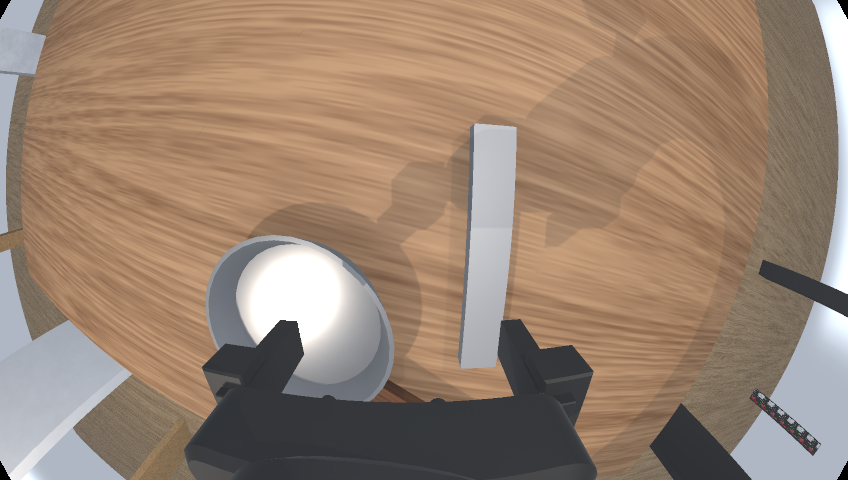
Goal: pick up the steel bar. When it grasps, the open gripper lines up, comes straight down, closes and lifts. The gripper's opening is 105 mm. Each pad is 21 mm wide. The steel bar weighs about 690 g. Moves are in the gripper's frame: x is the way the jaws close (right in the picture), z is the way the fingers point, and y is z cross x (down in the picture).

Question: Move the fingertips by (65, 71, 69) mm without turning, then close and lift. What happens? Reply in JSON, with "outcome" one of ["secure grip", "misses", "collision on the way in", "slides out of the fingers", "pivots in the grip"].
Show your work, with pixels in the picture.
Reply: Open fingertips: (422, 368) and (543, 359)
Their height above the table: 10 mm
Way in: clear.
The fingers overlap it by 7 mm from their tips.
Width at the pads: 28 mm
Once gripped, the pads press on it head-on.
Weight: about 690 g
Center of mass: (487, 256), 89 mm horizontally from the middle of where it's gripped
That's more twist than the pads can resist.
Answer: {"outcome": "pivots in the grip"}
